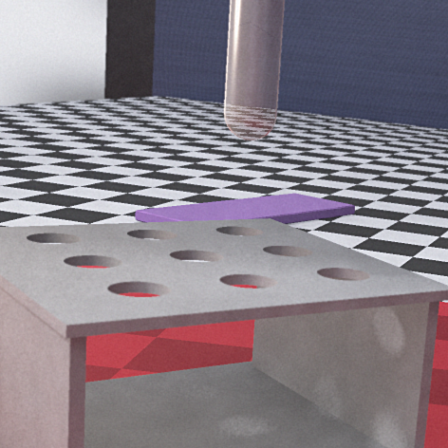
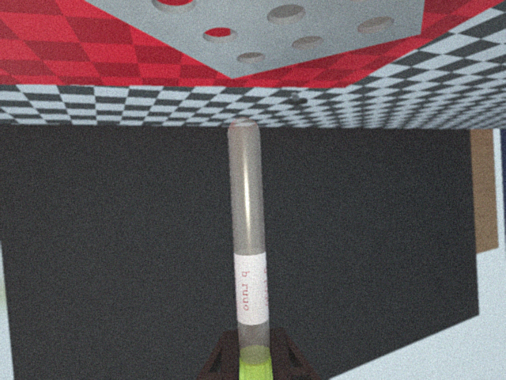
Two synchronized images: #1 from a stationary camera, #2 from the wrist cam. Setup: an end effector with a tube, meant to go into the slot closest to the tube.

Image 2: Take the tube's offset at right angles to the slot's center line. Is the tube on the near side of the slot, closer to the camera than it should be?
Yes

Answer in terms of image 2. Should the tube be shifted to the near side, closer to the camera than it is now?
No

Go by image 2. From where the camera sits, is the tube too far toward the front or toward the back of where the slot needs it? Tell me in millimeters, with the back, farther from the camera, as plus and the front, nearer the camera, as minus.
-1.6 mm

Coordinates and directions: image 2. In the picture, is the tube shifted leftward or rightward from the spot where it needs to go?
It's shifted rightward.

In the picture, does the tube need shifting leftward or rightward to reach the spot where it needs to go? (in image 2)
It needs shifting leftward.
